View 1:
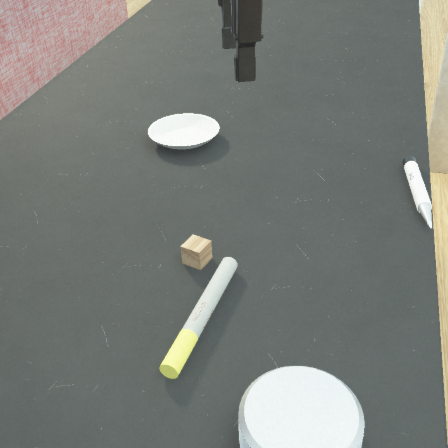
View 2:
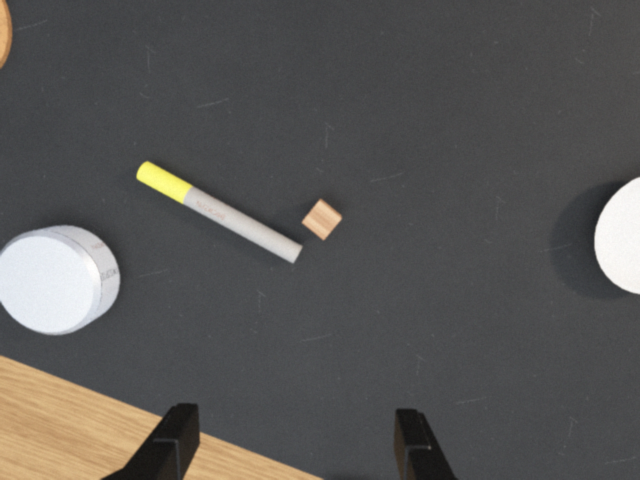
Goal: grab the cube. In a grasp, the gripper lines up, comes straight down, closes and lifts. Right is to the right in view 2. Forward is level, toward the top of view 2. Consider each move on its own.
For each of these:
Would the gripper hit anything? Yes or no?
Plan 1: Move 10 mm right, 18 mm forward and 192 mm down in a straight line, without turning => Yes
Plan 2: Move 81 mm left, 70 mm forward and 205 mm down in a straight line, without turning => Yes
